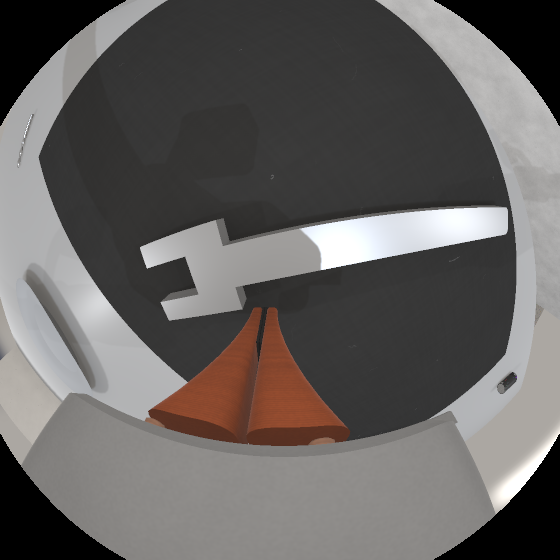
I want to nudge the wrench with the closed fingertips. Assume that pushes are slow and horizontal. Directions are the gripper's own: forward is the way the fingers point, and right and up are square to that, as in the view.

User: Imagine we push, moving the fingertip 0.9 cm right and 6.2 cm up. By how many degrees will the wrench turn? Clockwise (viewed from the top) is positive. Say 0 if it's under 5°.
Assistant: 19

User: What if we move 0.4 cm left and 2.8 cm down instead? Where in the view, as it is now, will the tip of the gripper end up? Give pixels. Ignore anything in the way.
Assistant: (261, 353)

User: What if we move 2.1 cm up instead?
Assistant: (263, 278)
